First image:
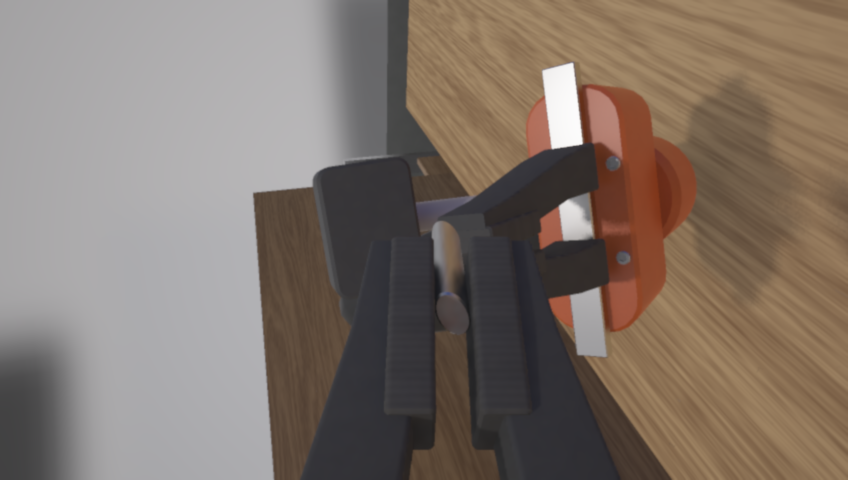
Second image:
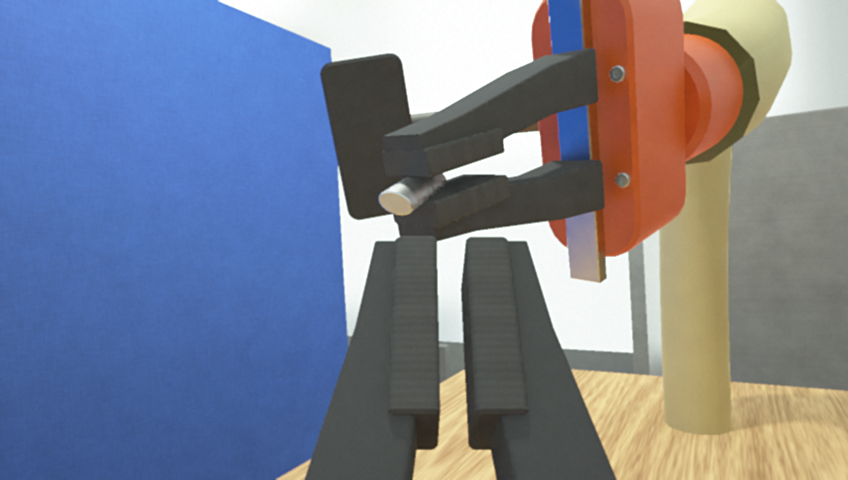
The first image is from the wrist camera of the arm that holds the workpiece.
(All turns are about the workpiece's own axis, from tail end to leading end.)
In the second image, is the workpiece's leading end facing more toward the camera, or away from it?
toward
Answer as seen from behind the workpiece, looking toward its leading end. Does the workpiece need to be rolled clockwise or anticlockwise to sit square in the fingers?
clockwise
